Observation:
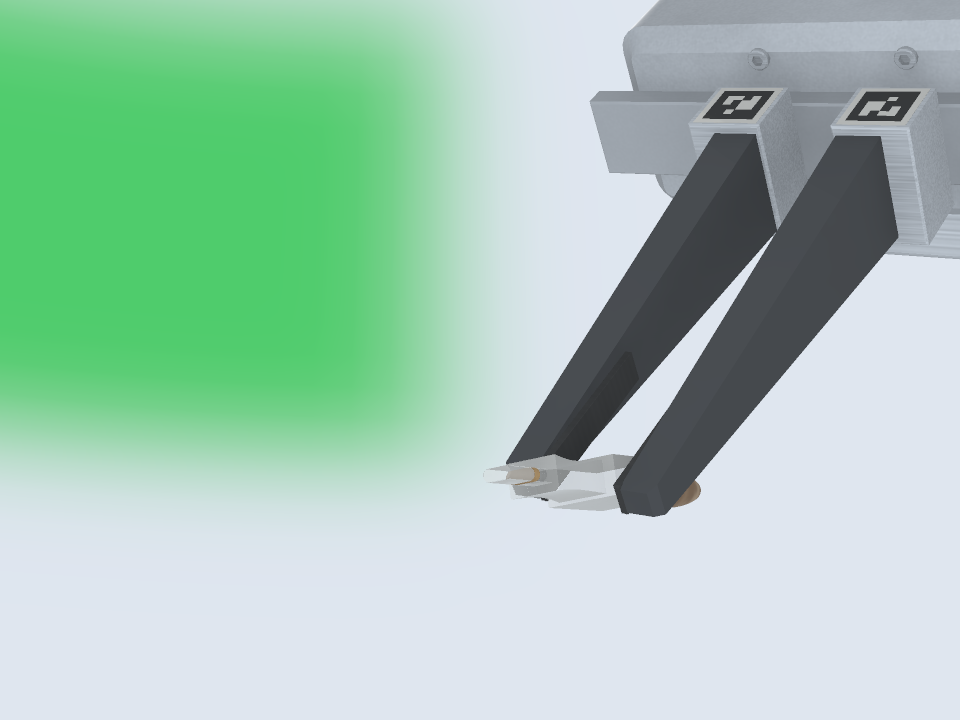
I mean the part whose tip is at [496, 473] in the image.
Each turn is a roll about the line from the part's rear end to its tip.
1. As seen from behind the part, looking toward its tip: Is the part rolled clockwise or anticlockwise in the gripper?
Clockwise
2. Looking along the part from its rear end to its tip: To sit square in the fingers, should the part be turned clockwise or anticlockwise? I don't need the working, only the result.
Anticlockwise
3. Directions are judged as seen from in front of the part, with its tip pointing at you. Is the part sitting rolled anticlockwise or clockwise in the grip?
Anticlockwise
